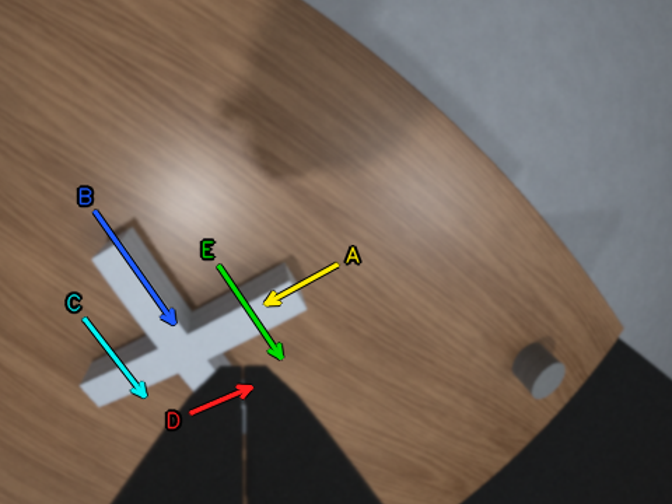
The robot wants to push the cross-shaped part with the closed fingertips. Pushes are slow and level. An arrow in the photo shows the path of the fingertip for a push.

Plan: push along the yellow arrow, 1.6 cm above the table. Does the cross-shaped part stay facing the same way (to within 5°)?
Yes
